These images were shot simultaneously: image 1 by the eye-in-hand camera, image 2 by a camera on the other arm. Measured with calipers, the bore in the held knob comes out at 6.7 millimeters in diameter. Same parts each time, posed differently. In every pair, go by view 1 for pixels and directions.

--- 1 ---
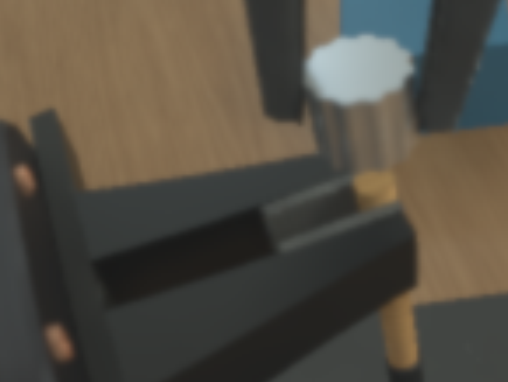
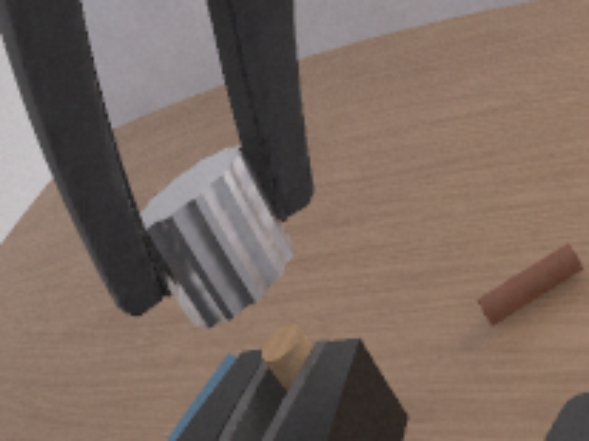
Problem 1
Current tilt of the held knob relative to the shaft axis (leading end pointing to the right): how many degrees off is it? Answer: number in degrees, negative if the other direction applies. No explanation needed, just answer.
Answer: -1
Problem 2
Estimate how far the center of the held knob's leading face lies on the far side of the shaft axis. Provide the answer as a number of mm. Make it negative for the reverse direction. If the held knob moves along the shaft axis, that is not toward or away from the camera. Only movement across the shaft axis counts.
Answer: -0.1
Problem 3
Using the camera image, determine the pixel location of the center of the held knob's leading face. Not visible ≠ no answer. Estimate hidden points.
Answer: (367, 138)
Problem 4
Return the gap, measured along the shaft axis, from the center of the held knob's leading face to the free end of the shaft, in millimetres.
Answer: 9.9

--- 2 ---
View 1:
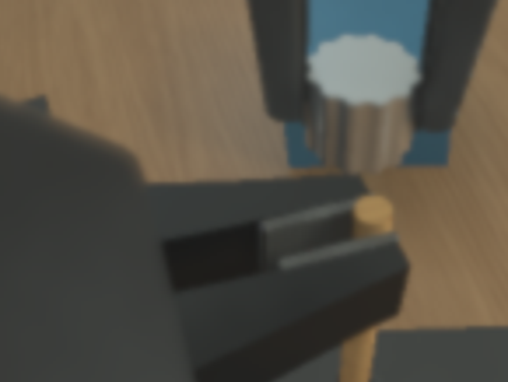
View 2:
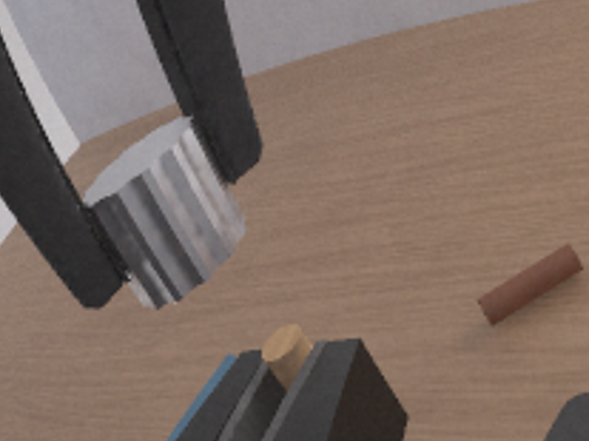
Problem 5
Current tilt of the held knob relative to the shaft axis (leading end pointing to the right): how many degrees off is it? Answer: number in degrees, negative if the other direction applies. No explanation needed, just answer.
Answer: 0
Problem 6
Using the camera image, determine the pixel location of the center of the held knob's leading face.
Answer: (358, 137)
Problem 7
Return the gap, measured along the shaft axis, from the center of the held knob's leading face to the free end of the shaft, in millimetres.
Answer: 16.5

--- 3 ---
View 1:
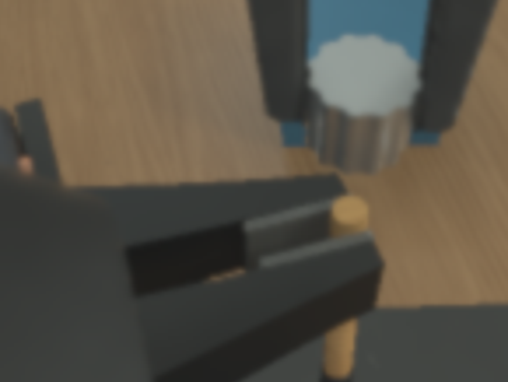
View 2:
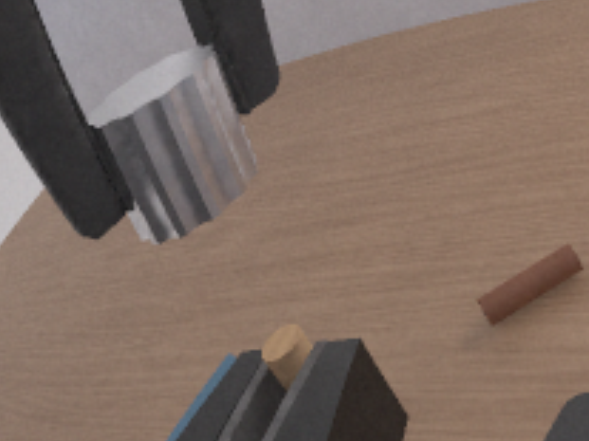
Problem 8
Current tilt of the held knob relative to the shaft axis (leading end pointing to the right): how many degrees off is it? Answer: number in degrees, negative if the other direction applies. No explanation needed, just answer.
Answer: -2
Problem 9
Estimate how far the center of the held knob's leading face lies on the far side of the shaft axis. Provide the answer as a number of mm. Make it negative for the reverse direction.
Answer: -3.7
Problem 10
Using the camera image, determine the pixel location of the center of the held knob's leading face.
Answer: (356, 134)
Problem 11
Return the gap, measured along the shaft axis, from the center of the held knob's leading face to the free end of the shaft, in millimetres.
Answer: 23.1

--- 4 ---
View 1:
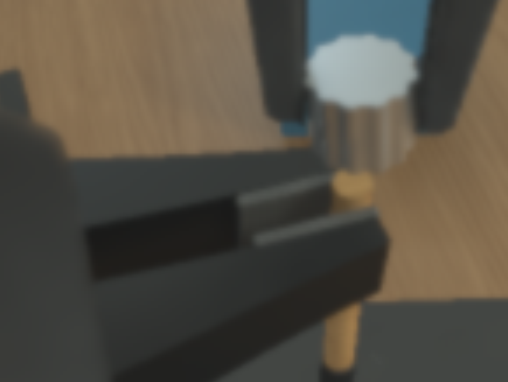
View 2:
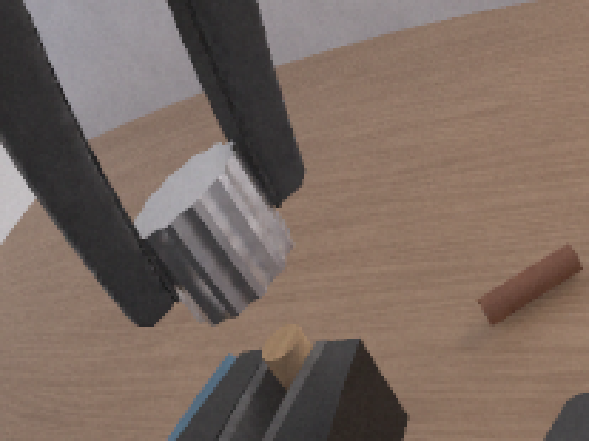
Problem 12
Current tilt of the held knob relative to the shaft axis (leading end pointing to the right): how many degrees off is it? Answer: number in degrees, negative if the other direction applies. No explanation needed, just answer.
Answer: 5
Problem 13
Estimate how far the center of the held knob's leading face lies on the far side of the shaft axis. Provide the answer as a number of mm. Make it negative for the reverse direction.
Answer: 0.7
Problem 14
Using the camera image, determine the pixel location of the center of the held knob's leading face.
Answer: (363, 137)
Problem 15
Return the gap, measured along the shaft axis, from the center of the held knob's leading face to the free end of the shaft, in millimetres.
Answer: 10.1

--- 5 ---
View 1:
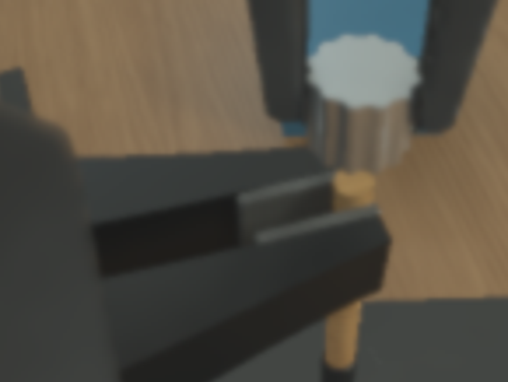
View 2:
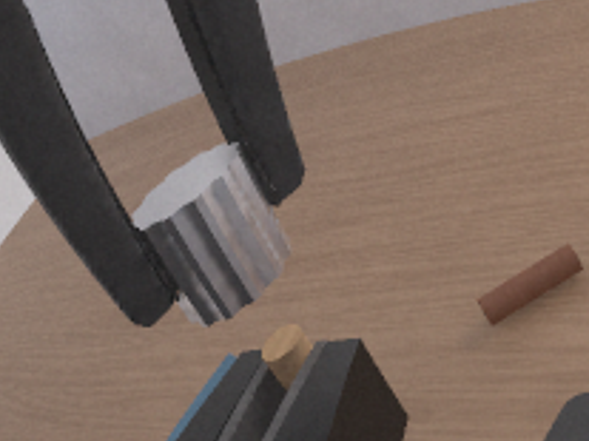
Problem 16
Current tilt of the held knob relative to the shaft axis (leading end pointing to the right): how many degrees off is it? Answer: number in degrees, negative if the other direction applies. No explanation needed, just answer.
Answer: 0
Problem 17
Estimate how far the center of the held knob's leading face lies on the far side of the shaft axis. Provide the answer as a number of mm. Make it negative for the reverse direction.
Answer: 0.0
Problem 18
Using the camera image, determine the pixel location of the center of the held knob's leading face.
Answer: (358, 136)
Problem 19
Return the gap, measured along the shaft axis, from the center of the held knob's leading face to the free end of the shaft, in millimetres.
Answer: 10.5

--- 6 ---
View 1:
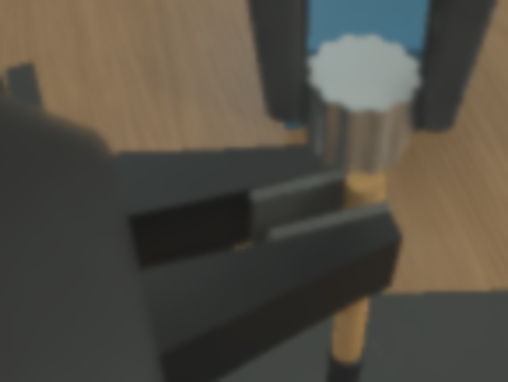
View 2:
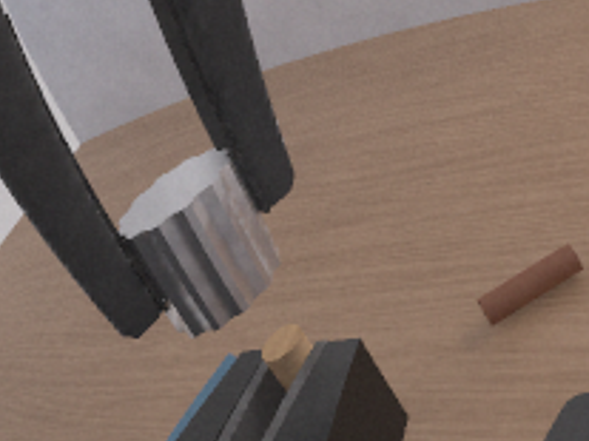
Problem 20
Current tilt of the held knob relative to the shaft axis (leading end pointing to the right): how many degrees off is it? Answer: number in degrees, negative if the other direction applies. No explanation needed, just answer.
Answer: -1
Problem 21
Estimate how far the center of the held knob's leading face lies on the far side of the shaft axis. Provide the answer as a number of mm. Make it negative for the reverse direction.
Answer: -1.1
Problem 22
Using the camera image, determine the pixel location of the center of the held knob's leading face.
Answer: (357, 135)
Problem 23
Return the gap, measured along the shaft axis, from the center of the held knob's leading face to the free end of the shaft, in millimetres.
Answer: 11.2
